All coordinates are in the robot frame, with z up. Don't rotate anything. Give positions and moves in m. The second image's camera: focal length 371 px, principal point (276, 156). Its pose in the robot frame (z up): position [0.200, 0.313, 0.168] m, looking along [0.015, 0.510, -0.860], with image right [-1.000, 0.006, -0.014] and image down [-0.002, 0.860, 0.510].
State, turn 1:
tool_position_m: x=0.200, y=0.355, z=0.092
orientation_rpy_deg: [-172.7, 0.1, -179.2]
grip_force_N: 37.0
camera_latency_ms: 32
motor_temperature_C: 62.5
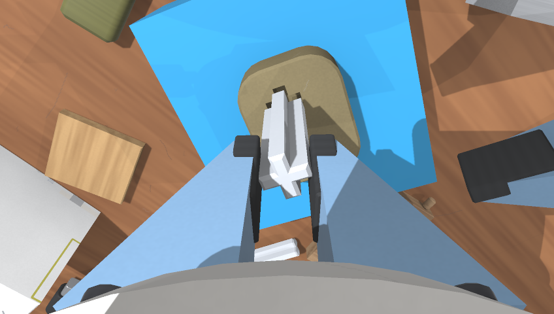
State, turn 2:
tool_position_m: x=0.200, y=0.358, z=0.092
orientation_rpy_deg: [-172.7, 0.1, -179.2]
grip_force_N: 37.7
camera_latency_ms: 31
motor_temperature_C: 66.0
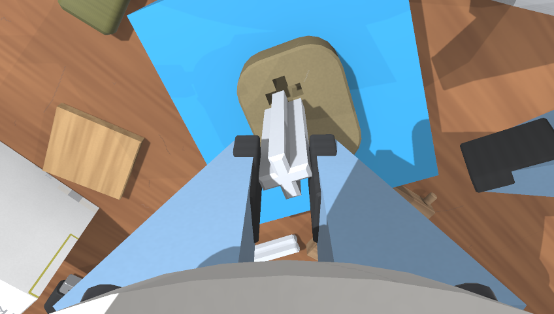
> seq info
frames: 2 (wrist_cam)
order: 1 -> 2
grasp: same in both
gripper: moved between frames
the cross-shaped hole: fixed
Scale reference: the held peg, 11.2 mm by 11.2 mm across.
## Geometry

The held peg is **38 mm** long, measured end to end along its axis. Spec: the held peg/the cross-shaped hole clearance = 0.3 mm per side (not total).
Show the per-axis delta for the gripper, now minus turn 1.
x=0.000, y=0.003, z=0.000
